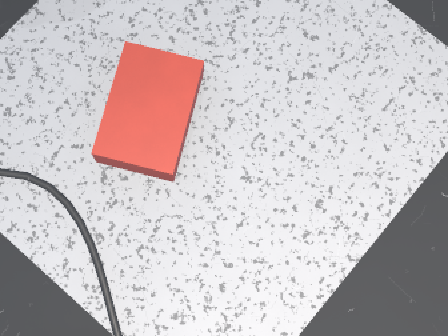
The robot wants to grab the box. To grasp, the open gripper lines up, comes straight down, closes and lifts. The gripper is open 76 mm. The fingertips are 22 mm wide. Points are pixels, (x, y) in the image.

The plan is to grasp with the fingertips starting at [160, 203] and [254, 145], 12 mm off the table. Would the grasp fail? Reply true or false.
true
